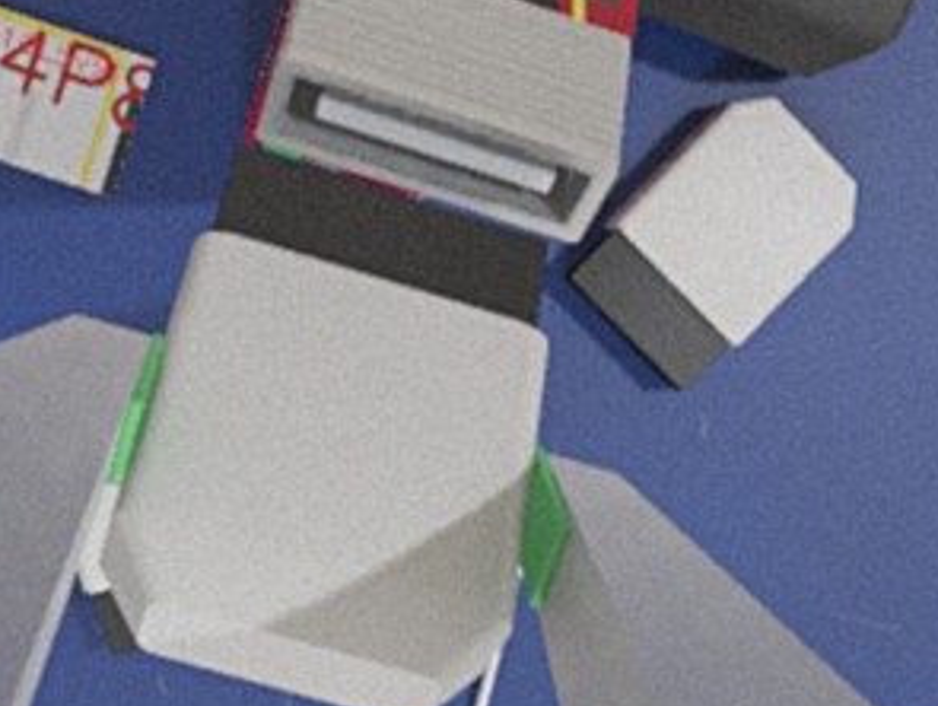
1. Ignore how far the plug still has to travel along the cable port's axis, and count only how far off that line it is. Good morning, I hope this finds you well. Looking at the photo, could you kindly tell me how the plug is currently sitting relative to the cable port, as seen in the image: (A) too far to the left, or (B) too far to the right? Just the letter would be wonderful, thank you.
A
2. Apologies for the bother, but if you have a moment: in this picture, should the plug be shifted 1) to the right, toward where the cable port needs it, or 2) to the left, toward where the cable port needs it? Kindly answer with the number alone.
1
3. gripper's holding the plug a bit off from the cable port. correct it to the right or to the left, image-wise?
to the right
